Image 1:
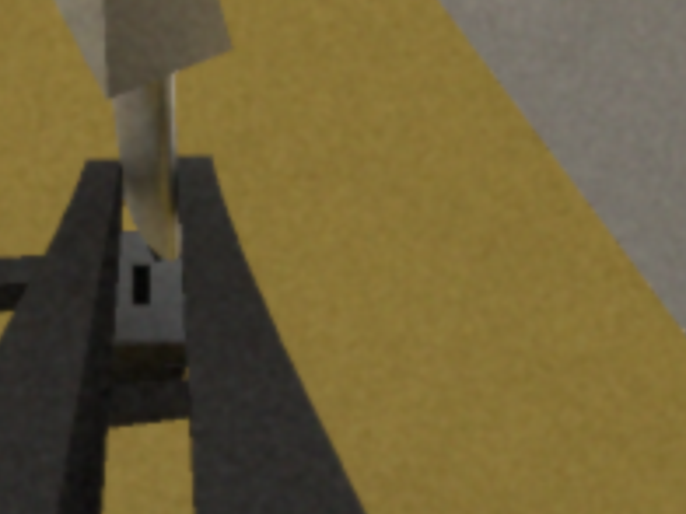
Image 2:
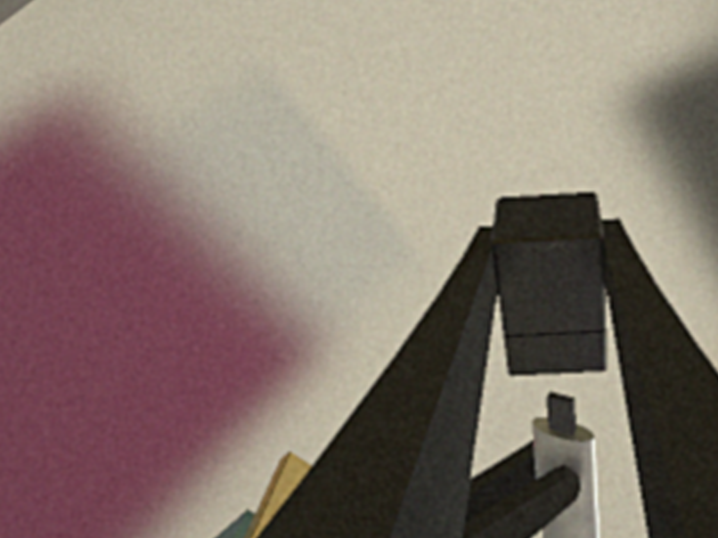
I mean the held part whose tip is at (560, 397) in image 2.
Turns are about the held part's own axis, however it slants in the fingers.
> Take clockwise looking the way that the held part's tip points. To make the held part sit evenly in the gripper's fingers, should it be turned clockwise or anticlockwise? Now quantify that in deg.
23 degrees clockwise
